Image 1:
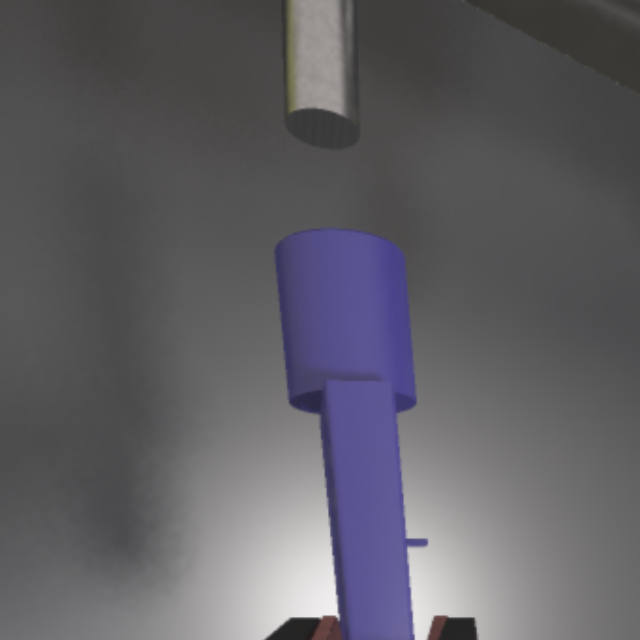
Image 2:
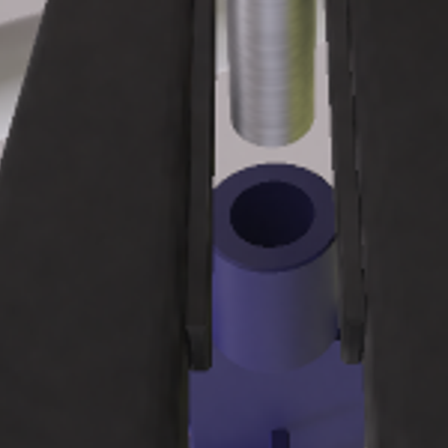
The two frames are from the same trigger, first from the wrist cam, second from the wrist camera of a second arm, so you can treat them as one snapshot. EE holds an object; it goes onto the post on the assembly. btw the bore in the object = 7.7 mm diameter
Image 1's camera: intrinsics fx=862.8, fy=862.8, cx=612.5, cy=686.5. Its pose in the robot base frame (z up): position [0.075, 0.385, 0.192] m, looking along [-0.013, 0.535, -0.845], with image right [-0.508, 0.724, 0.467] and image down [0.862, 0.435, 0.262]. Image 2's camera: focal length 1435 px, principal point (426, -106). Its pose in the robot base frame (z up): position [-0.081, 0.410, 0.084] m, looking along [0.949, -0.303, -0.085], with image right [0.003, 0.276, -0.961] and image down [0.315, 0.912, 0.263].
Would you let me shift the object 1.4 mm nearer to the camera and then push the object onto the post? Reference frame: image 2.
No. That move goes the wrong way. Swing the object's back end 4 degrees further from the camera, pivoting on its leading end. Shift the object 1.4 mm further from the camera. Then slide it straight on.
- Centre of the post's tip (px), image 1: (322, 129)
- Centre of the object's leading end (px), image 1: (340, 253)
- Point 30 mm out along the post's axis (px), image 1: (329, 433)
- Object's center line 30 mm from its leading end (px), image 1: (367, 550)
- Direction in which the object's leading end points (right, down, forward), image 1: [-0.06, -0.99, -0.10]
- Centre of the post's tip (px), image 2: (272, 114)
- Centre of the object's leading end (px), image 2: (272, 213)
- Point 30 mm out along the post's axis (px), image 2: (275, 312)
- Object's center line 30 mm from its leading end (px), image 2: (278, 407)
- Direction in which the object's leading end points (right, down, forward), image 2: [0.04, -0.80, -0.60]
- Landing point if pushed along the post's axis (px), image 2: (270, 127)
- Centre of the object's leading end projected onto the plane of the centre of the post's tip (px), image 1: (338, 131)
